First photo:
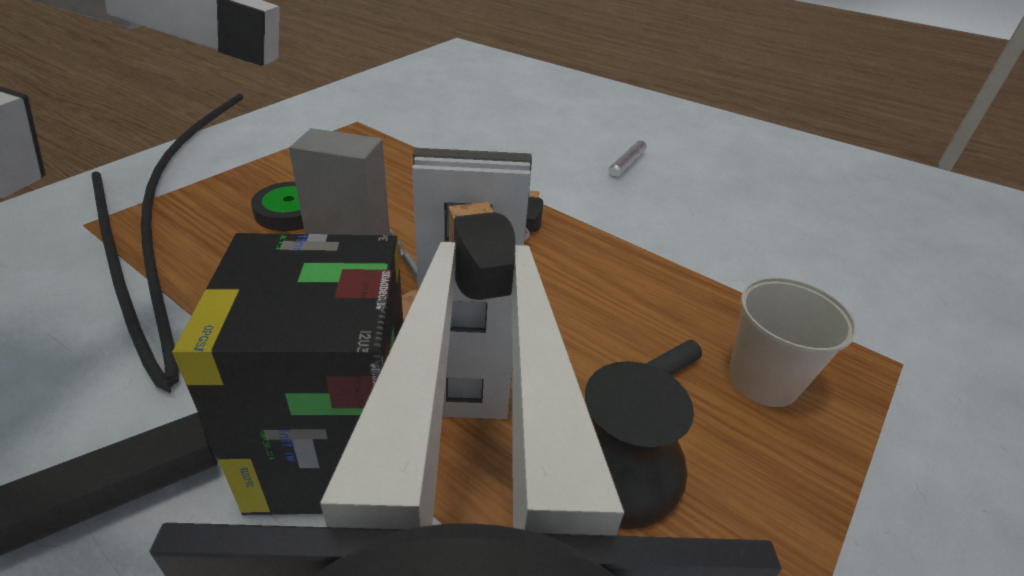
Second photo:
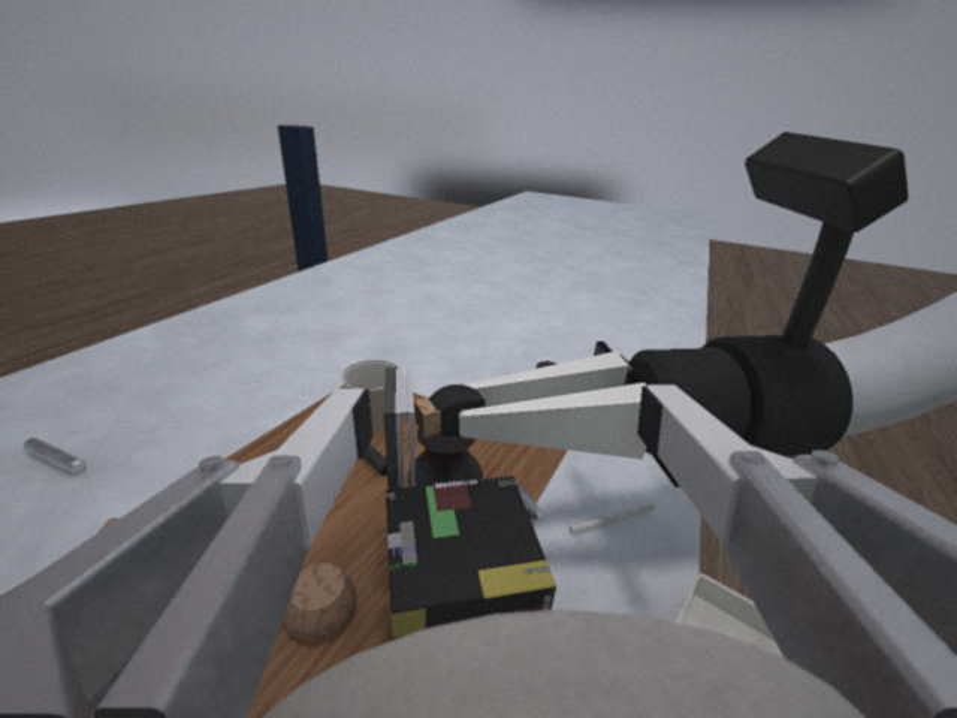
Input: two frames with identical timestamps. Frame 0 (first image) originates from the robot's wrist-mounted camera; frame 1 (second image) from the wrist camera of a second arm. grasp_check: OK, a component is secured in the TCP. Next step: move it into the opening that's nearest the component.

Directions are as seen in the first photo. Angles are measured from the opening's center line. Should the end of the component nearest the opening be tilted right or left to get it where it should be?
right

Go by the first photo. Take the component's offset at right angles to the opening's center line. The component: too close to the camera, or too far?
Too close
